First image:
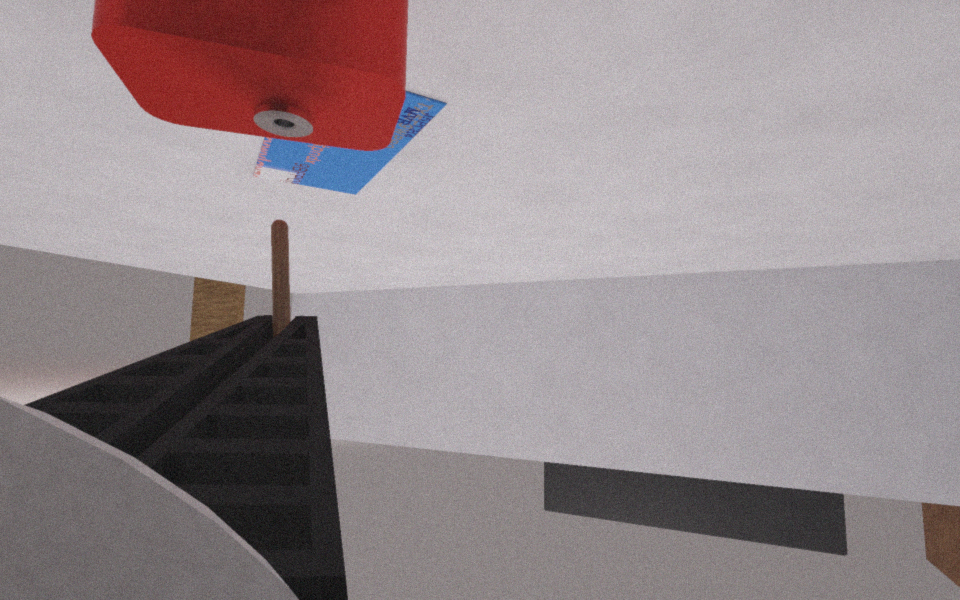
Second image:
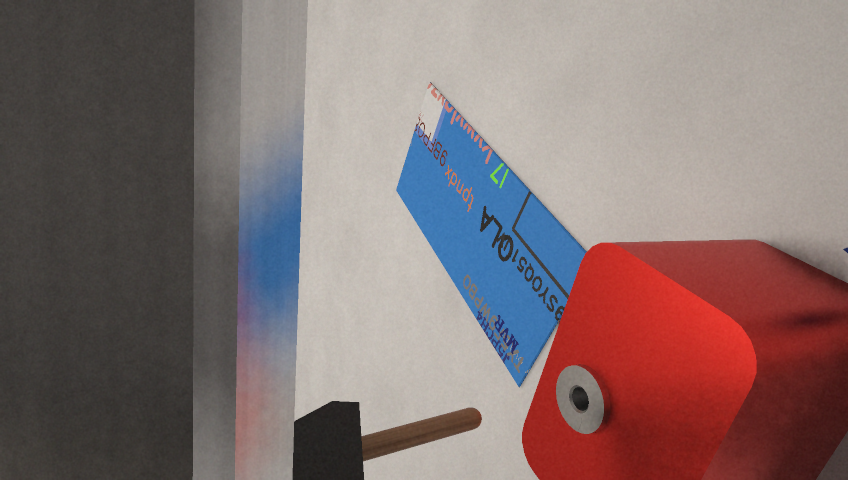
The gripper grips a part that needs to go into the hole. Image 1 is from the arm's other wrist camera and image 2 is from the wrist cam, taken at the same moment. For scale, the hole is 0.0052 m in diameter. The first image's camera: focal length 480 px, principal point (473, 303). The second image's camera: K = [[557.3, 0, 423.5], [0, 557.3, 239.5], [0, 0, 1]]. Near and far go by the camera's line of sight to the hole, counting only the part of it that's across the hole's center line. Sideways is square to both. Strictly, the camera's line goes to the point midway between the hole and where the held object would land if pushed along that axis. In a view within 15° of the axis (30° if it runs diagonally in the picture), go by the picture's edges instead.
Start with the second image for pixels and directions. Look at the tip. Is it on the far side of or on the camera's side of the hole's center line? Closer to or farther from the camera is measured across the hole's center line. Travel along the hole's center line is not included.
Far side

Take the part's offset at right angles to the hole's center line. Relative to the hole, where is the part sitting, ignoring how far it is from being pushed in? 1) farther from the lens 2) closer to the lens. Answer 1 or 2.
1
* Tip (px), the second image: (479, 416)
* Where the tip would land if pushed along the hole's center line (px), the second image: (575, 397)
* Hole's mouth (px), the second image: (578, 399)
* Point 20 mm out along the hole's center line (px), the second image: (506, 413)
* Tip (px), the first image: (279, 219)
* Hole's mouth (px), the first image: (284, 124)

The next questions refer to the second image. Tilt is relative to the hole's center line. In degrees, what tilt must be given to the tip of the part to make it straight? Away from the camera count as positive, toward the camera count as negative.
+2°
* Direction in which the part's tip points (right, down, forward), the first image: [-0.06, -0.99, 0.10]
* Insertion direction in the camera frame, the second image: [0.88, -0.01, 0.48]
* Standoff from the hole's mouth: 26 mm
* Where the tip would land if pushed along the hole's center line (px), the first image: (285, 126)
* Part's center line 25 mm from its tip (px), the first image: (281, 313)

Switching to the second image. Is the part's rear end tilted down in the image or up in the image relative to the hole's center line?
Down
